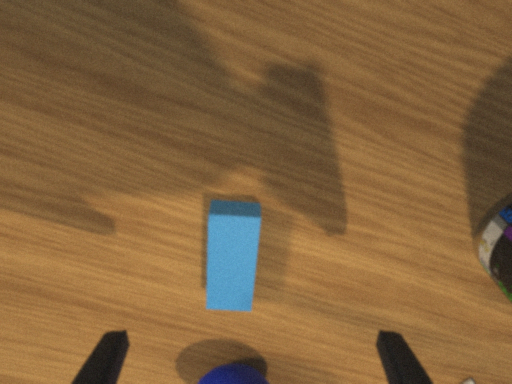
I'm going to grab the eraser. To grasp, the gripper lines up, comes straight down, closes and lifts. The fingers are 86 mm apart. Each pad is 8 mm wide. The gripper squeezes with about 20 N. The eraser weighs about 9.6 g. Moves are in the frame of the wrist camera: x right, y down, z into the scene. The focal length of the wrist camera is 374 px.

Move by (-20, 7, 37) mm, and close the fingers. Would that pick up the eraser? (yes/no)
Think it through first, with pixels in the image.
Open fingertips: (112, 320) and (305, 320)
Their height above the table: 17 mm
Way in: clear.
Between the pads: nothing. They close 6 mm short of it.
Answer: no
